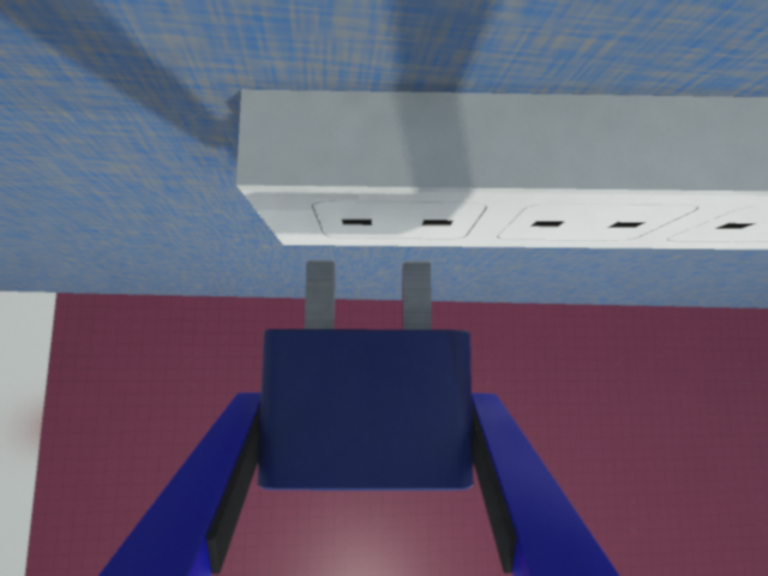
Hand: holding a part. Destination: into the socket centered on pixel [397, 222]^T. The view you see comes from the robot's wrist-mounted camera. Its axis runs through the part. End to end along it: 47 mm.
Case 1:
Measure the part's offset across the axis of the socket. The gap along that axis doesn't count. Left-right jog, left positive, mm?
-7.1 mm
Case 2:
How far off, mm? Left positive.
7.1 mm
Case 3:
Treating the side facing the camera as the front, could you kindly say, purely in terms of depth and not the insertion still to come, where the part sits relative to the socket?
In front of it
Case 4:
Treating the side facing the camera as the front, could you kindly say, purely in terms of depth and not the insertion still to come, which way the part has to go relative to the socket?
Toward the back
